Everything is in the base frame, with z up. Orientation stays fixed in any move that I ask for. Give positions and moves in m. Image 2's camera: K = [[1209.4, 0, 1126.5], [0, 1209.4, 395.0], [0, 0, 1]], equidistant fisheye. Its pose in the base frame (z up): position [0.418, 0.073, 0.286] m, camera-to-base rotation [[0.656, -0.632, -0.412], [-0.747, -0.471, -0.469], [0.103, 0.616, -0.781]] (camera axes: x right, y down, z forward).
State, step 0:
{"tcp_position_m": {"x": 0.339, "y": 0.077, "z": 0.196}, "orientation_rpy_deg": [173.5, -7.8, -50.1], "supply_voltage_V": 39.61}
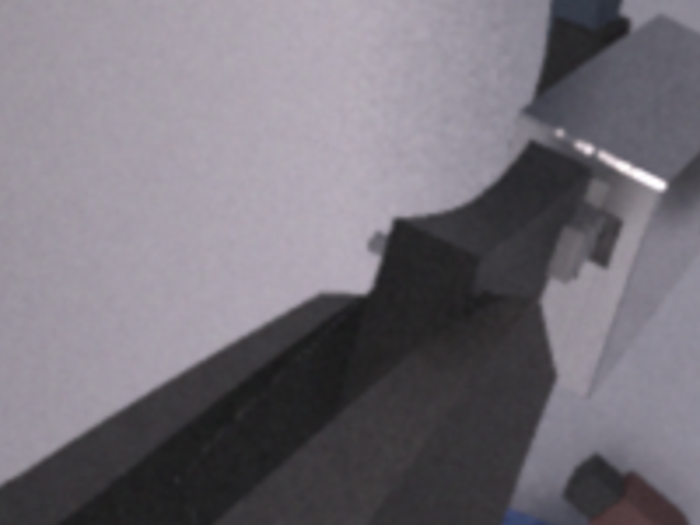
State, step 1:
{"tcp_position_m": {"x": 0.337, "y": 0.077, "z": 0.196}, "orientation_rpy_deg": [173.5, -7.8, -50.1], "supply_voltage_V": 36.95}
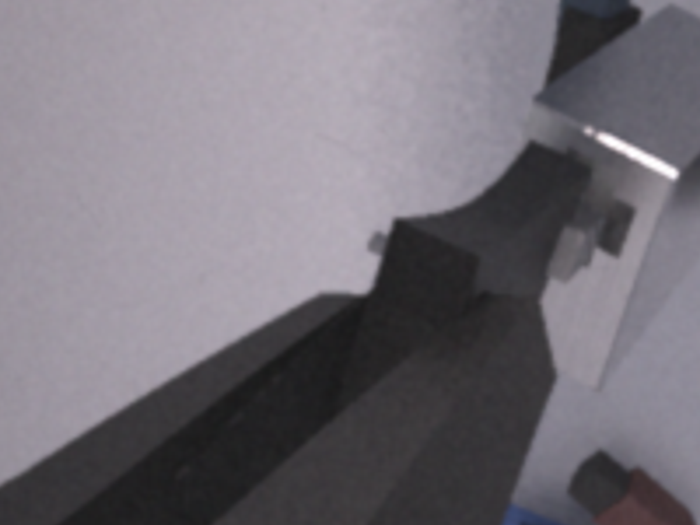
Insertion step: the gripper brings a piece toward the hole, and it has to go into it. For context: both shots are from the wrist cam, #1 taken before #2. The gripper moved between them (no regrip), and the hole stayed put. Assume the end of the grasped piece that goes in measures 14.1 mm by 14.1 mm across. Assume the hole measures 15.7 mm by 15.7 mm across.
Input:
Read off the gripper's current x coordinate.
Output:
0.337
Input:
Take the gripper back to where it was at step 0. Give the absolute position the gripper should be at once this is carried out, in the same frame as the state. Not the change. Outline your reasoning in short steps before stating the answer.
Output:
Now at {"x": 0.337, "y": 0.077, "z": 0.196}
Move by {"x": 0.002, "y": 0.000, "z": 0.000}
x: 0.337 + 0.002 = 0.339
y: 0.077 + 0.000 = 0.077
z: 0.196 + 0.000 = 0.196
Answer: {"x": 0.339, "y": 0.077, "z": 0.196}
